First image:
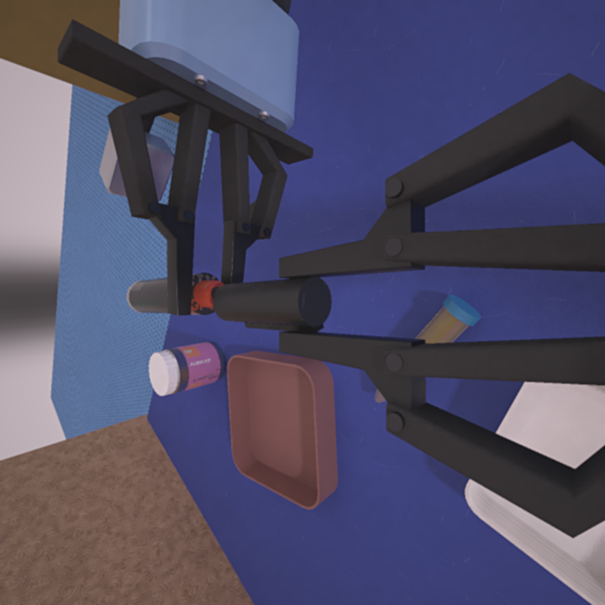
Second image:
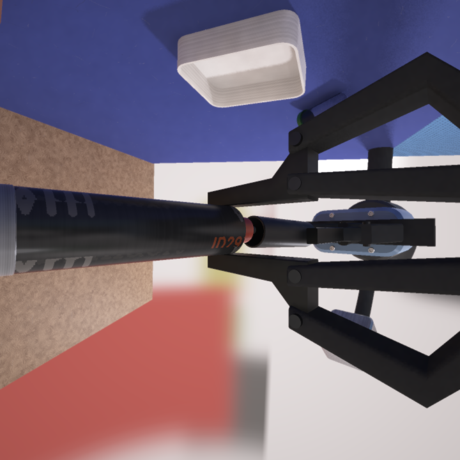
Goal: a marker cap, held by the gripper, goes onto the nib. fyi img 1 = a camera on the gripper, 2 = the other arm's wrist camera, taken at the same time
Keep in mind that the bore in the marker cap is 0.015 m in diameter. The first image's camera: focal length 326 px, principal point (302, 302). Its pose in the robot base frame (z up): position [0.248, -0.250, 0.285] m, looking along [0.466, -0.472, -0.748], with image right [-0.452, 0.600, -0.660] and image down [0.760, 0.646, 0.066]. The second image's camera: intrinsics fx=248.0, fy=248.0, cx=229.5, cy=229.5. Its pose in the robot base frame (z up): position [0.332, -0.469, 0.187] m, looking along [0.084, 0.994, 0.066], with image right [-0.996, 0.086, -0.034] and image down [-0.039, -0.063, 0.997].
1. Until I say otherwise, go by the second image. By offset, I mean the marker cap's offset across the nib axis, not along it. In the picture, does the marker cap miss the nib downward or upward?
It misses downward in the picture.

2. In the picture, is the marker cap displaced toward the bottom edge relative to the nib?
Yes

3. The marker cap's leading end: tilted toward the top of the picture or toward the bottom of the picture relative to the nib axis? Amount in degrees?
2° up

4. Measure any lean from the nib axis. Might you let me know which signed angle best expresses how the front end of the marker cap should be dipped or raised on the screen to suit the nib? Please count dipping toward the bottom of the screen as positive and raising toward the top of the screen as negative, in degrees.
+2°

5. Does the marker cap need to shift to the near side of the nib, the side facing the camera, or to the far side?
near

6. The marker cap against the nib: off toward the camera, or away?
away

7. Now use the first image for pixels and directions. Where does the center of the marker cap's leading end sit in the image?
(229, 302)

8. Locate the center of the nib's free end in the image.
(224, 292)

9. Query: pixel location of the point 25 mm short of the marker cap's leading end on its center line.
(263, 302)

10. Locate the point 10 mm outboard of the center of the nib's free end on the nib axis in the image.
(237, 292)

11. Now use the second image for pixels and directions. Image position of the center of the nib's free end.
(252, 229)

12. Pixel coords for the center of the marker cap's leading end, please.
(252, 231)

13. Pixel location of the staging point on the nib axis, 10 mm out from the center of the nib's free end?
(265, 229)

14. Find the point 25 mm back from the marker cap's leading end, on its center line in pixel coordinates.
(279, 233)

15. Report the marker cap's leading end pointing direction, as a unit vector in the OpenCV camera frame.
[-0.72, -0.04, -0.70]

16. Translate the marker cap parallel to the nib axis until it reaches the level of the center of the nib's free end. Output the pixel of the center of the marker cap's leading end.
(245, 231)

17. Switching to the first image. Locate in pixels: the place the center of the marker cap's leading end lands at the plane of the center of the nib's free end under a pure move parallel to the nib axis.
(222, 302)
